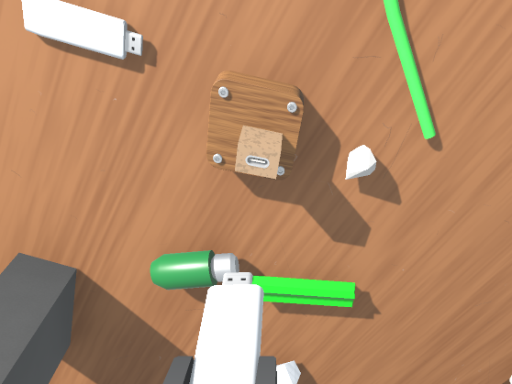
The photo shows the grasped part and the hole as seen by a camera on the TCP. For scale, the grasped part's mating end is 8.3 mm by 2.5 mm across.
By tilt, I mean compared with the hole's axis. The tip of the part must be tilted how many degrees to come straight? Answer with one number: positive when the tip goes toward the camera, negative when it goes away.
-2.2°

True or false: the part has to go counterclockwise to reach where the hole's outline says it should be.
False.

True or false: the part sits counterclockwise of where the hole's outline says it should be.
True.

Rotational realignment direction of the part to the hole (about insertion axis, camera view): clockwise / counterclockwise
clockwise

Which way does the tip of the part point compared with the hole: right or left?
Left

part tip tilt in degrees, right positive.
-1.7

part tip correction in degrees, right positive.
1.7

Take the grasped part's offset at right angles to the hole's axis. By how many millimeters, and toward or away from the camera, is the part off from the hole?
1.0 mm toward the camera.

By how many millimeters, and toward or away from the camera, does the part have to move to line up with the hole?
1.0 mm away from the camera.

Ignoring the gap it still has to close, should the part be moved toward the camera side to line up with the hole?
No
